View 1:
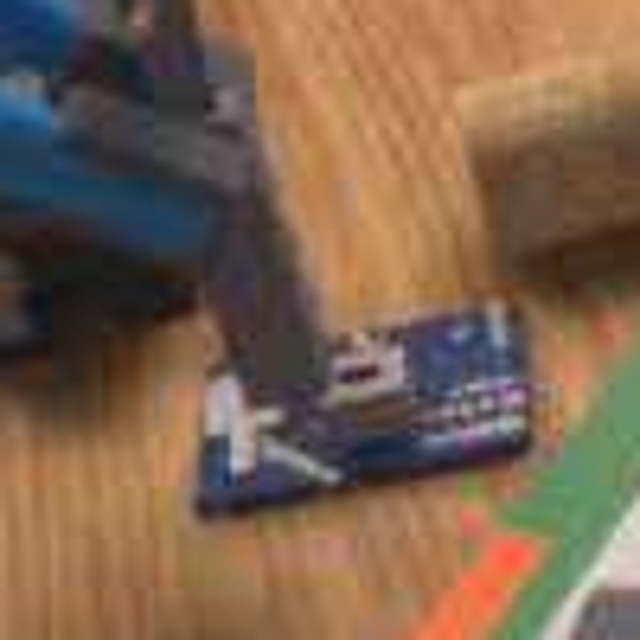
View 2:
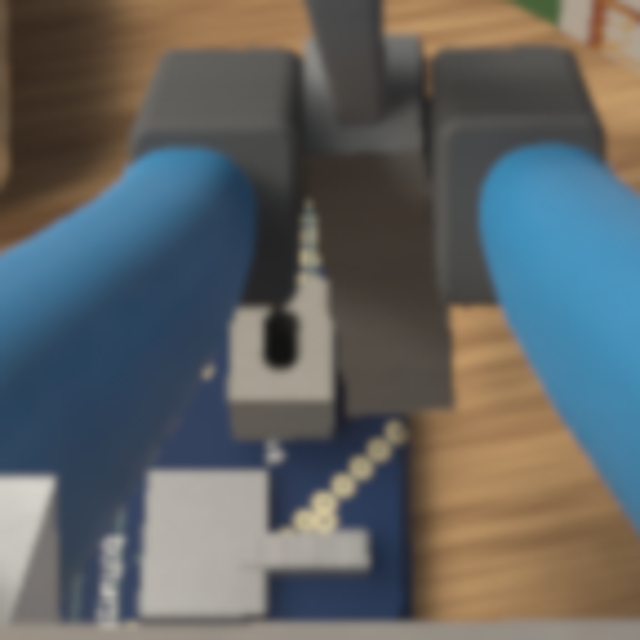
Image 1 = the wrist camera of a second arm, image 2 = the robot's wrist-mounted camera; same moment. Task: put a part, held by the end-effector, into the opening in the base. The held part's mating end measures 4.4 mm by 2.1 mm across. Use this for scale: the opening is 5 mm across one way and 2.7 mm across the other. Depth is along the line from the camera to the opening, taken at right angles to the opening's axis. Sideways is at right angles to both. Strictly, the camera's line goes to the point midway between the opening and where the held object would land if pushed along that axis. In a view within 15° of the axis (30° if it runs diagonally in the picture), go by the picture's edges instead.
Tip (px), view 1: [305, 423]
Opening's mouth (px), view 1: [359, 374]
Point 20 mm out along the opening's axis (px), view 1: [309, 230]
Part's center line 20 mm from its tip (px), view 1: [249, 267]
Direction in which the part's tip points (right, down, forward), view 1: [0.12, 0.80, 0.58]
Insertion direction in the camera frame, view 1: [0.10, 0.76, 0.64]
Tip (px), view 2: [404, 388]
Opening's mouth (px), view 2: [281, 339]
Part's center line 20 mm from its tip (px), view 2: [384, 246]
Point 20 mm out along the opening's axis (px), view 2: [271, 195]
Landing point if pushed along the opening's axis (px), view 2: [404, 402]
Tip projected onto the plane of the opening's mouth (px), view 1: [311, 439]
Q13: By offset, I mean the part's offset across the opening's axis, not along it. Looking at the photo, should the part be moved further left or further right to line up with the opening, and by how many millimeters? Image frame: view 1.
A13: Further right, 7.0 mm
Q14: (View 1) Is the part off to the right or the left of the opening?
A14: It's off to the left.
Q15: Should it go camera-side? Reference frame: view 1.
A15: No.
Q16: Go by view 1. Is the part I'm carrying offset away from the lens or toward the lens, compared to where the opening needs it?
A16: It's offset toward the lens.
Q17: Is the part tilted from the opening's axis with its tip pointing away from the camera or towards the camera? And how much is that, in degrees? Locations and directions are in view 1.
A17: 4 degrees towards
